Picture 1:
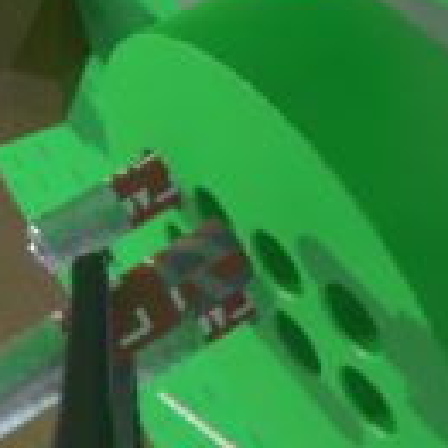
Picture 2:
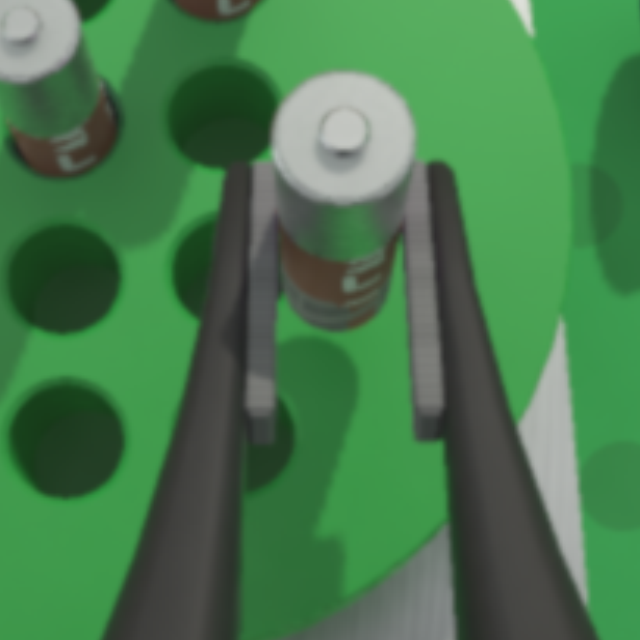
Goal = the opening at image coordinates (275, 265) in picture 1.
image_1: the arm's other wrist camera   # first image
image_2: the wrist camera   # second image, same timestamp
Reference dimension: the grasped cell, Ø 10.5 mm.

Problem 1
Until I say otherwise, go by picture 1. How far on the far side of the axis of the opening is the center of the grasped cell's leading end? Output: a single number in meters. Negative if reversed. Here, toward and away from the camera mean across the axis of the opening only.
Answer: -0.0100

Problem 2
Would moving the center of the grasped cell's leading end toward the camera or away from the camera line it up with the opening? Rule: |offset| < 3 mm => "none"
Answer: Away

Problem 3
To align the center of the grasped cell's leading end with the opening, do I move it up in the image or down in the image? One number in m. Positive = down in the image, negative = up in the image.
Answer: 0.0053

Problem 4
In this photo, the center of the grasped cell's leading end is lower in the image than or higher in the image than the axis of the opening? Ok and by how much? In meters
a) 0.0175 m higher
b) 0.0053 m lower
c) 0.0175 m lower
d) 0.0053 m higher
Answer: d

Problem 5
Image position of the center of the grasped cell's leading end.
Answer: (232, 249)

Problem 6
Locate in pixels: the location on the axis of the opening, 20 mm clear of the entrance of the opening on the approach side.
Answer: (169, 331)

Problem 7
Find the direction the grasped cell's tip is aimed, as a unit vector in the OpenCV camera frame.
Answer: [0.85, -0.47, 0.24]

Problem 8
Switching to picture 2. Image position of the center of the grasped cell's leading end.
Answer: (336, 280)

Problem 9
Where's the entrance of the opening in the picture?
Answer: (228, 270)

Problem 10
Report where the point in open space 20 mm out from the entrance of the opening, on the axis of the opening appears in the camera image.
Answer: (218, 217)

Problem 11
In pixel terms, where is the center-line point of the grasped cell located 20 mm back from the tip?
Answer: (339, 225)

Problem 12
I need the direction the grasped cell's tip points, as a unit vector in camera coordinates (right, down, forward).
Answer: [0.02, 0.41, 0.91]

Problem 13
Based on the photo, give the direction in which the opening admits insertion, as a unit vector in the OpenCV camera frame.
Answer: [0.02, 0.41, 0.91]

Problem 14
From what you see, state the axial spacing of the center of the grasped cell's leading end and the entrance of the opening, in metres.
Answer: 0.0081

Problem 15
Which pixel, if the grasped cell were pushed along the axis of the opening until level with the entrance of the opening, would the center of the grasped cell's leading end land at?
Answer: (335, 299)

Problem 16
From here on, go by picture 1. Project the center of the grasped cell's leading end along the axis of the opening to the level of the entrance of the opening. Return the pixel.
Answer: (277, 222)
